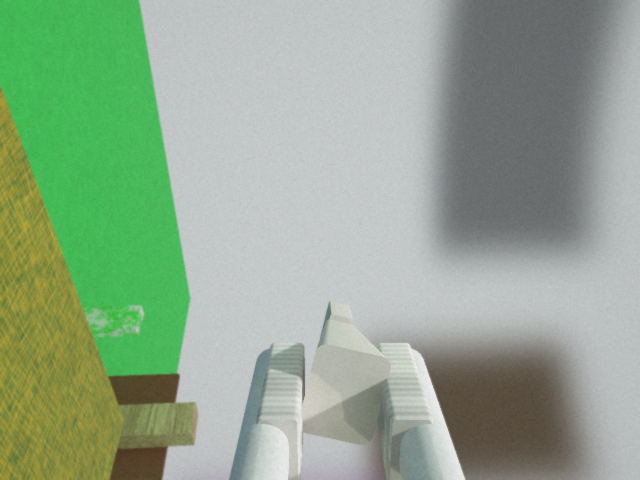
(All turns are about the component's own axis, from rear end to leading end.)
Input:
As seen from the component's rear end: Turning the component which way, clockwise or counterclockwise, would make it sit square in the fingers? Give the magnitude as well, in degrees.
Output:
13.3° counterclockwise
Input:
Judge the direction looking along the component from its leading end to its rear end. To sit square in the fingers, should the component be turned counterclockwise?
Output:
no
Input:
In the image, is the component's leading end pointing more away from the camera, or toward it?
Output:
away
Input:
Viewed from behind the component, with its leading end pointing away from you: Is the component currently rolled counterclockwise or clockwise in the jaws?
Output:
clockwise
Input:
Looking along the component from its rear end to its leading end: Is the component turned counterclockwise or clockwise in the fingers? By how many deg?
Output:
13.3° clockwise
